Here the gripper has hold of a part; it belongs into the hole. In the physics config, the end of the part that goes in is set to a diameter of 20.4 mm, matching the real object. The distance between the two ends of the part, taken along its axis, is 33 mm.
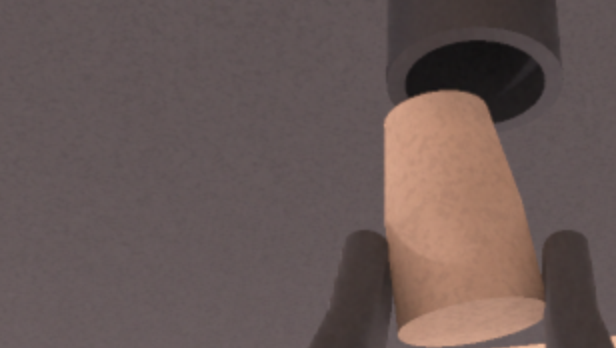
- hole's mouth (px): [475, 86]
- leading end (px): [436, 118]
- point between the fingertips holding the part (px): [467, 265]
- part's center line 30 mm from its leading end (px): [470, 302]
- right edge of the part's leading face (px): [487, 111]
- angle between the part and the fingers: 36°
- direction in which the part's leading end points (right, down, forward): [-0.18, -0.92, 0.34]
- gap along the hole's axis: 2 mm
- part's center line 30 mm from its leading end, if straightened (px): [439, 298]

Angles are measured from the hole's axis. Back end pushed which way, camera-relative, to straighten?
Toward the camera.

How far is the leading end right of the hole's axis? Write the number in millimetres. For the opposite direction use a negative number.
-6

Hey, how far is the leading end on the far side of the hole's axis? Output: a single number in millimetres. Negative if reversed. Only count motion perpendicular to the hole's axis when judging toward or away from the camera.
5

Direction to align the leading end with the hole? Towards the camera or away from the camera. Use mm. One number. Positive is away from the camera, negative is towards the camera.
-5

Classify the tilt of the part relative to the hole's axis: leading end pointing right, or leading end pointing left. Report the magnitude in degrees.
left, 8°

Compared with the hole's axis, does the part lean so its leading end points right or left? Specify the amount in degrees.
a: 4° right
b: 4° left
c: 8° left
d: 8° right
c
